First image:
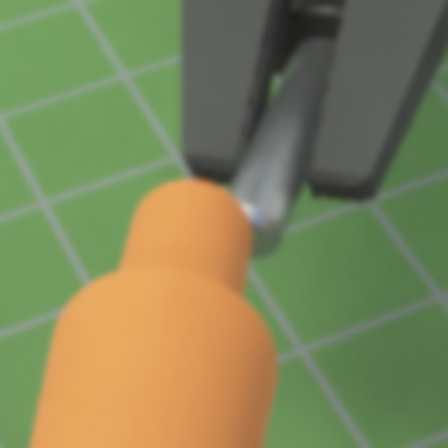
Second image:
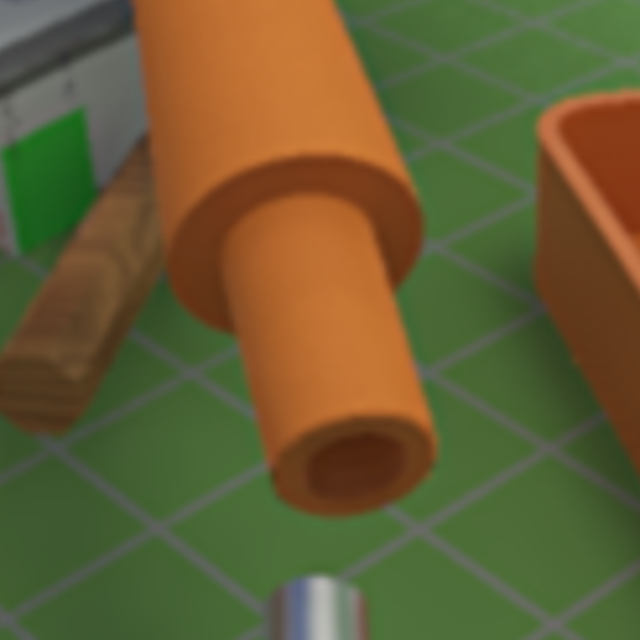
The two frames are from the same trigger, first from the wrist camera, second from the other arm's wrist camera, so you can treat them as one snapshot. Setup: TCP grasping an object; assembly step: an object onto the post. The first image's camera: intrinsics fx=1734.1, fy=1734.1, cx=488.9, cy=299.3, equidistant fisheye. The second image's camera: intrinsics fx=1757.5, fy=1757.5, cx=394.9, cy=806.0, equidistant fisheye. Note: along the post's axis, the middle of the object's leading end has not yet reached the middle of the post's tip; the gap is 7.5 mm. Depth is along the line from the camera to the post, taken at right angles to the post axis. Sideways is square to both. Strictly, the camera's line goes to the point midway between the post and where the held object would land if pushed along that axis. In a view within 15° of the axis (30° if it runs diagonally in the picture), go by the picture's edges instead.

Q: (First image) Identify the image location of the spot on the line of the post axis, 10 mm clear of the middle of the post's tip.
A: (219,296)
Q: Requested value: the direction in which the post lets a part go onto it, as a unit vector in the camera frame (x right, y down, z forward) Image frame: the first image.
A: [0.16, -0.63, 0.76]
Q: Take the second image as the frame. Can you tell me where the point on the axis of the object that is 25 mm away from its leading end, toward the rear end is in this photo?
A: (293,236)
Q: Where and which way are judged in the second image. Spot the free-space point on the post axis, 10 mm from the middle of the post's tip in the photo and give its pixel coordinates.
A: (312,500)
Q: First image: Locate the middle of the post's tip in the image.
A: (244,238)
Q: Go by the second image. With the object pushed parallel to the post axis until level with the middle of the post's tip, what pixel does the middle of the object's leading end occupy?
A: (358,543)
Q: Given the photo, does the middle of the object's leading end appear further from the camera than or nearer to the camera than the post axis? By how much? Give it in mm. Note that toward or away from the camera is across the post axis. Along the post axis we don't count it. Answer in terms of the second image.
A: 6 mm nearer
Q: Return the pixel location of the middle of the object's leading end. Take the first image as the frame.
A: (193,231)
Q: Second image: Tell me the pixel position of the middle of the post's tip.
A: (314,599)
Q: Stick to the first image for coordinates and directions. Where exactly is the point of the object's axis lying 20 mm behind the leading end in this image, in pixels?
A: (168,342)
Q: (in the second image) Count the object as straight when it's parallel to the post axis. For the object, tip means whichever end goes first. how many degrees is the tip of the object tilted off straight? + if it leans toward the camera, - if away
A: -6.0°
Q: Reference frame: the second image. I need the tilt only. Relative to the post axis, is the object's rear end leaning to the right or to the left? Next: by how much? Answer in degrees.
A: 10.2 deg left
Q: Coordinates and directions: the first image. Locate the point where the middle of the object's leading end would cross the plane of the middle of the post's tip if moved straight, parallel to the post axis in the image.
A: (212,189)
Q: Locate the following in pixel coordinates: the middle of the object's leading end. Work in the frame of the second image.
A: (355,467)
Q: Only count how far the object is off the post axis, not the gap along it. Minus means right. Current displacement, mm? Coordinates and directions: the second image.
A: -3 mm
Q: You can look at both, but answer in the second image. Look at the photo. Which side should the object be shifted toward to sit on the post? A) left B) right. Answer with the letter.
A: A
